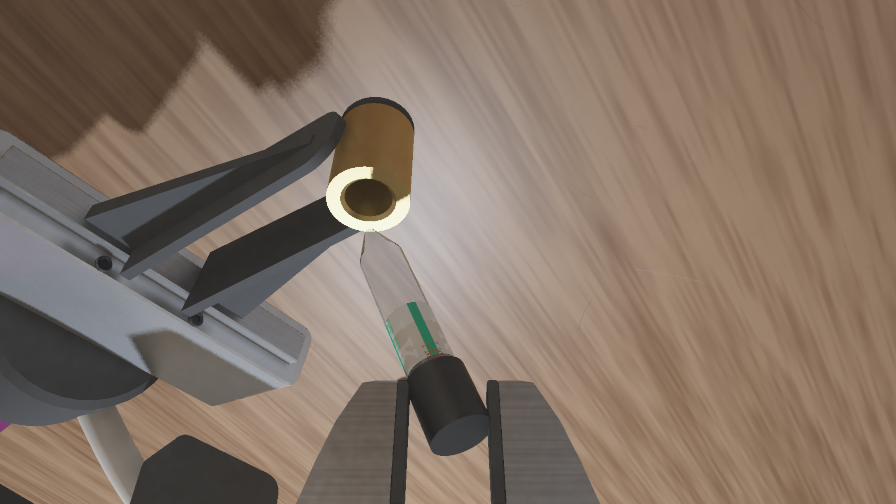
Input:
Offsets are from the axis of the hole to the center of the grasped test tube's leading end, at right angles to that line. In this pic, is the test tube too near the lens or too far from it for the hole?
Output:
Too far
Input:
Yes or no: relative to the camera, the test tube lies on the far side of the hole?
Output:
Yes
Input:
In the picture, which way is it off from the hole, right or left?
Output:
right
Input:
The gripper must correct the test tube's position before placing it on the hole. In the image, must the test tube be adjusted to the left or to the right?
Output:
To the left
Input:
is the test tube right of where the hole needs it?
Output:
yes
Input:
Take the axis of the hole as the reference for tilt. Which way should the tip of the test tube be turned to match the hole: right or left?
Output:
Right
